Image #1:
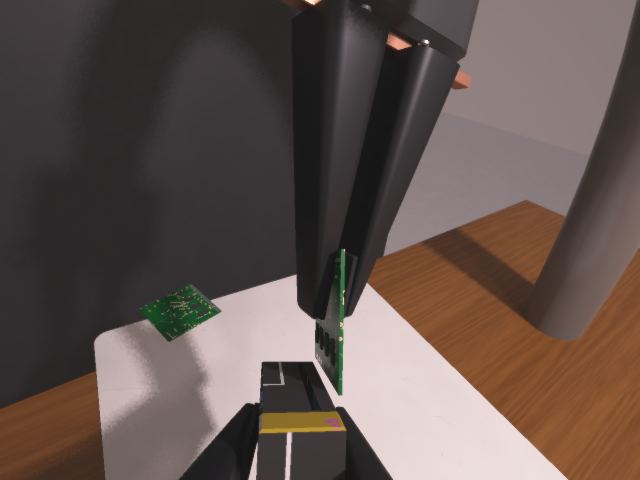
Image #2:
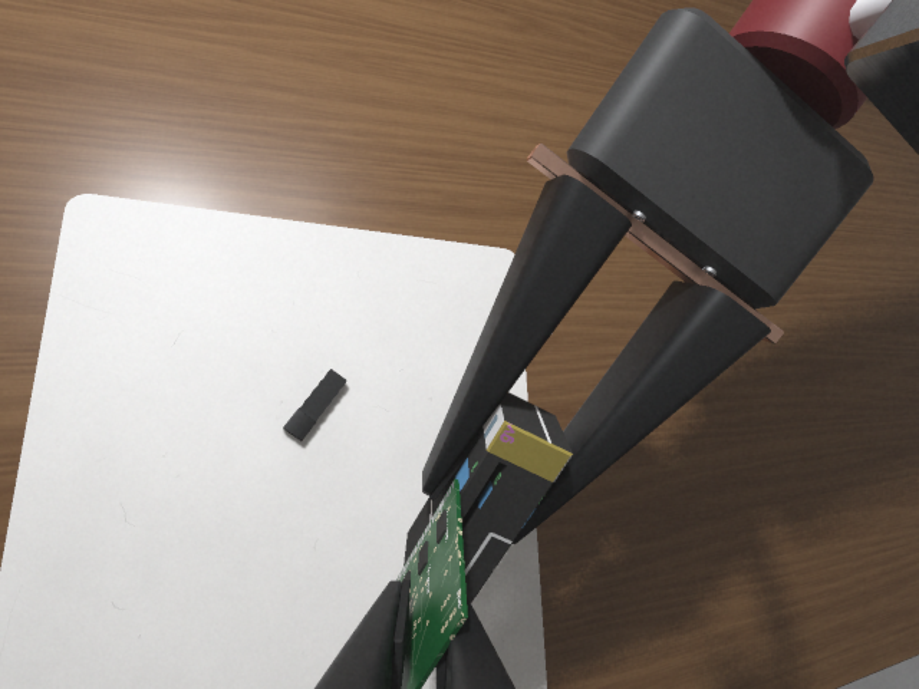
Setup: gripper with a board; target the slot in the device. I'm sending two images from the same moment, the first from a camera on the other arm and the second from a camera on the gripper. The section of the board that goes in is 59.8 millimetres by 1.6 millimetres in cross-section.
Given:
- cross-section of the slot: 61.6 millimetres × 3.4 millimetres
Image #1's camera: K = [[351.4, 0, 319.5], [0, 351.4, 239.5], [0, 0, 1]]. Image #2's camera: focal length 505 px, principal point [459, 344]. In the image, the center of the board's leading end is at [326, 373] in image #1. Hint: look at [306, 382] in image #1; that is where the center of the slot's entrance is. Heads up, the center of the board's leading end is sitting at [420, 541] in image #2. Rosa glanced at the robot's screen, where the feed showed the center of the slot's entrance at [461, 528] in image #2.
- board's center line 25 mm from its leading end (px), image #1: [327, 321]
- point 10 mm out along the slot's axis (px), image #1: [307, 359]
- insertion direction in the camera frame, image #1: [-0.04, 1.00, -0.07]
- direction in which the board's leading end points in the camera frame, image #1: [-0.02, 1.00, -0.07]
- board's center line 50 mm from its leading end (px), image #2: [413, 664]
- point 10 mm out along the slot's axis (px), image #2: [462, 547]
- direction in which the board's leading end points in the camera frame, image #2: [-0.04, -0.31, 0.95]
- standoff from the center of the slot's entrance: 0.3 mm
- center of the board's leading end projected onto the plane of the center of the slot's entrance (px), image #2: [420, 541]
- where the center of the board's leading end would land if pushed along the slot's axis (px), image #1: [326, 373]
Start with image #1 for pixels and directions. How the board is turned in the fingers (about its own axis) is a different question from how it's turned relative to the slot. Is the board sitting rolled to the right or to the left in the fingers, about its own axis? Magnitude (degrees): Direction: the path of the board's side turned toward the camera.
left, 24°
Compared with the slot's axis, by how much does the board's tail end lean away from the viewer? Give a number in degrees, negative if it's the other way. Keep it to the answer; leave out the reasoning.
0
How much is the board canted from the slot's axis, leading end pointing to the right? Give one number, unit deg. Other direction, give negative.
1
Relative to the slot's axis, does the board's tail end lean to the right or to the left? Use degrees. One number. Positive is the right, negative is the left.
-1
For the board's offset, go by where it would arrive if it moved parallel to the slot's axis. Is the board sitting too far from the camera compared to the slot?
Yes
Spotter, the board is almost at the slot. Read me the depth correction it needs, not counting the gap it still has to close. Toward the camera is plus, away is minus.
+13.7 mm
